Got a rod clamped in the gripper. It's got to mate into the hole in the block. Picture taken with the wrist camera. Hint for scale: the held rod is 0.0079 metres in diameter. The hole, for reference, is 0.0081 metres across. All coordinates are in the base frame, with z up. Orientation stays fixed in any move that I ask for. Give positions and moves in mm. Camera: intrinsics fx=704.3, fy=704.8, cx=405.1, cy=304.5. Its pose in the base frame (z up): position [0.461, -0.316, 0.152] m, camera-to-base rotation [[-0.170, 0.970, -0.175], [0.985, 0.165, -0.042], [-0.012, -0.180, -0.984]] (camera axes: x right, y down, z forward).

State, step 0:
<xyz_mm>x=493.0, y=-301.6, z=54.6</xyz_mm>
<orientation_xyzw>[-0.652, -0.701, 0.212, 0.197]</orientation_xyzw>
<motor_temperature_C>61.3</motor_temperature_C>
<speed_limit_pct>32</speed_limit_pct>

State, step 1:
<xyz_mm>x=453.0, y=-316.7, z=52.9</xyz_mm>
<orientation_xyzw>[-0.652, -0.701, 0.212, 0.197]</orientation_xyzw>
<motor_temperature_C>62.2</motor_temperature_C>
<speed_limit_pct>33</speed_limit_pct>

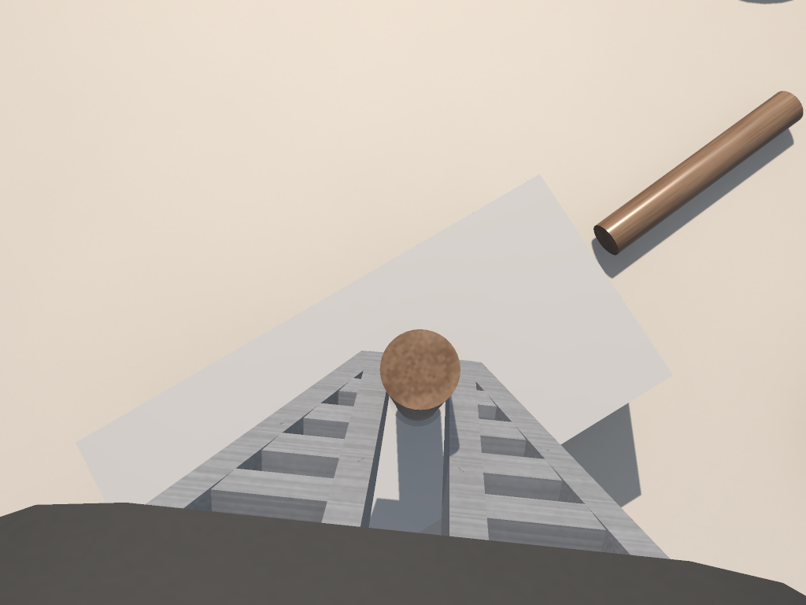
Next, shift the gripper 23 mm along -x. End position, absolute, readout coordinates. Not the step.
x=430.0, y=-316.7, z=52.9
